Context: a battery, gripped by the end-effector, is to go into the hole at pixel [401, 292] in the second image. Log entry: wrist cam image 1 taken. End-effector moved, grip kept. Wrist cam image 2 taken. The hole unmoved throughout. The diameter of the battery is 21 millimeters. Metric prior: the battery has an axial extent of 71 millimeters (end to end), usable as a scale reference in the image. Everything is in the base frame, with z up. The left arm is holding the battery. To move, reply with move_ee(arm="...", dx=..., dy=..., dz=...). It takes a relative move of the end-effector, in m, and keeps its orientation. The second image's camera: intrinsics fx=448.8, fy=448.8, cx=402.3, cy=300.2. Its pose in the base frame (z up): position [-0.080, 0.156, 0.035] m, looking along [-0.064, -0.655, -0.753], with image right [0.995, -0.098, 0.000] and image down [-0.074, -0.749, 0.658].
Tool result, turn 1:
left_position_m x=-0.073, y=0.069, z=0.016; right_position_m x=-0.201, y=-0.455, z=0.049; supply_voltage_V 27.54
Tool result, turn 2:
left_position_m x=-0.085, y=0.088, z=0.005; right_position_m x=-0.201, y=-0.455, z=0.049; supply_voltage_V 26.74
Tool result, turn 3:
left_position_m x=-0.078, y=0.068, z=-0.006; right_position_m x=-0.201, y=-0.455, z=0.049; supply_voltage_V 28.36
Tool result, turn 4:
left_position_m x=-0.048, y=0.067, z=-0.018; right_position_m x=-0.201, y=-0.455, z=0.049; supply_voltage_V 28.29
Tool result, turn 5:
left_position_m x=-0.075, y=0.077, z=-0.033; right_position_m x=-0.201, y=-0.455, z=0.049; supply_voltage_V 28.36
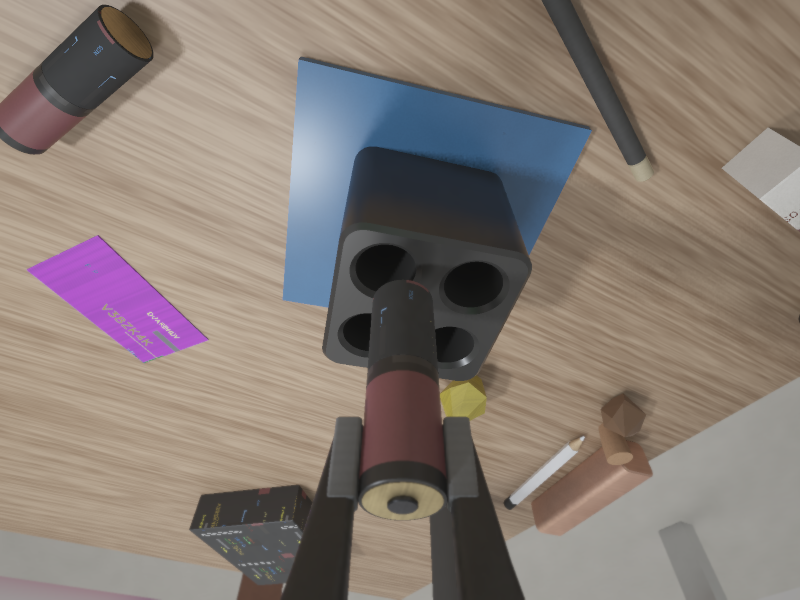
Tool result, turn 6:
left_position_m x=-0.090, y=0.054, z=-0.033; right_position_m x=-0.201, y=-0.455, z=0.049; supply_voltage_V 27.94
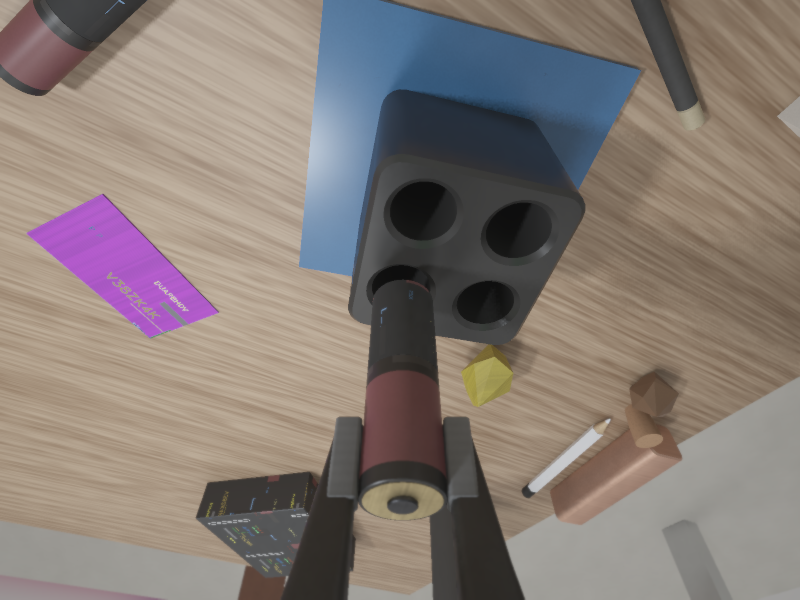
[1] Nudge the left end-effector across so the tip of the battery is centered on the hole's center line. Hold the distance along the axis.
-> move_ee(arm="left", dx=-0.001, dy=-0.004, dz=0.000)
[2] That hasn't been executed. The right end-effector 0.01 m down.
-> move_ee(arm="right", dx=0.000, dy=0.000, dz=-0.010)
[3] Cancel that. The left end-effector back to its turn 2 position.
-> move_ee(arm="left", dx=0.005, dy=0.034, dz=0.038)
